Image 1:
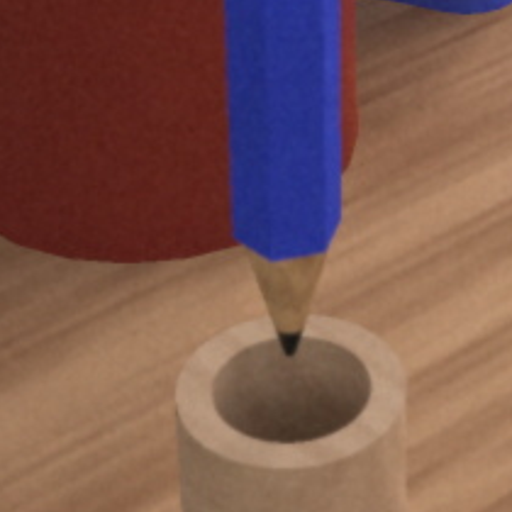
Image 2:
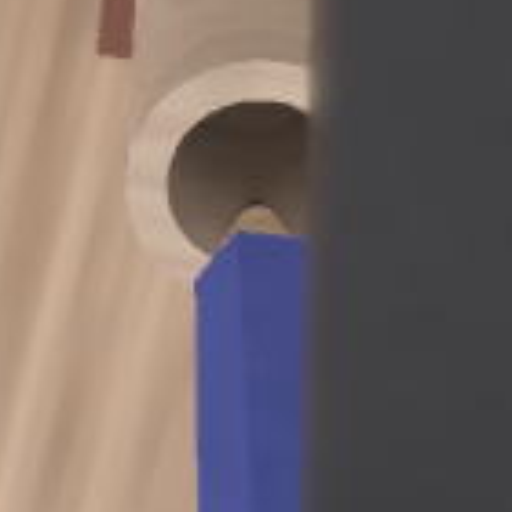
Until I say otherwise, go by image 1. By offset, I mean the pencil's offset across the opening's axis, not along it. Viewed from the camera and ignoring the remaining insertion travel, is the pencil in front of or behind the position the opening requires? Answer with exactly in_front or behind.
in_front
